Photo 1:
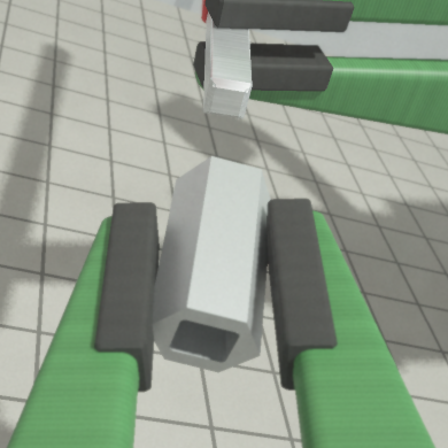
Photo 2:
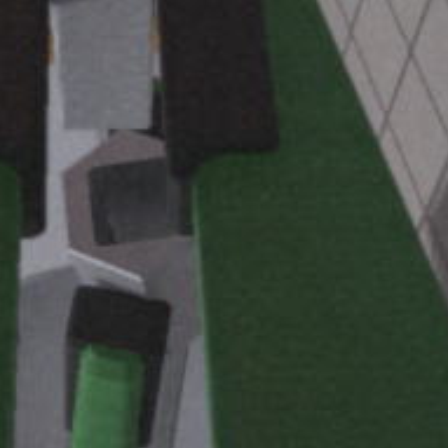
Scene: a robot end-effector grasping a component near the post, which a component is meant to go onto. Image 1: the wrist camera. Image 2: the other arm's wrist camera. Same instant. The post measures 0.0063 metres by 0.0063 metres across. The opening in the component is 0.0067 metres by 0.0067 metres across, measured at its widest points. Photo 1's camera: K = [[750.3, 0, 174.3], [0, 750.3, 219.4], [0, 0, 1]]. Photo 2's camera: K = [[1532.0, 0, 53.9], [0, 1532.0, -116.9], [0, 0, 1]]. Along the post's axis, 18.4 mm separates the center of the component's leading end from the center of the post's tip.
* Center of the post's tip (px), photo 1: (227,102)
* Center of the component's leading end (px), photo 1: (224,190)
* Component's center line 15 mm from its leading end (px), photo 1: (212,281)
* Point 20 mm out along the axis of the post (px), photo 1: (227,186)
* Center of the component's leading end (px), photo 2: (131,201)
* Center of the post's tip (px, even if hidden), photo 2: (105,95)
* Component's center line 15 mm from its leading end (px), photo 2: (153,257)
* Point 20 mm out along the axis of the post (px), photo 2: (107,210)
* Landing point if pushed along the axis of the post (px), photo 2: (132,94)
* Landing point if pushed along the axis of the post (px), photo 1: (224,113)
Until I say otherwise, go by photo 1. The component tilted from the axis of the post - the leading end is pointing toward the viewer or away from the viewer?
Toward
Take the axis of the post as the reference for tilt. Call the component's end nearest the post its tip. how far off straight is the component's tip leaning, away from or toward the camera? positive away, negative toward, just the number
-7°
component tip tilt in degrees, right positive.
6
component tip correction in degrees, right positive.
-6
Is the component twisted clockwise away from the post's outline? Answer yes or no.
Yes
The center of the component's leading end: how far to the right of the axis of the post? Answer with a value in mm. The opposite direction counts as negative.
-0.4
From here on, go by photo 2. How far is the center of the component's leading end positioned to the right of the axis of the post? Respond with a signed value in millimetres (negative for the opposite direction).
2.0
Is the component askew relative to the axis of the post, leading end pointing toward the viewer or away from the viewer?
Toward
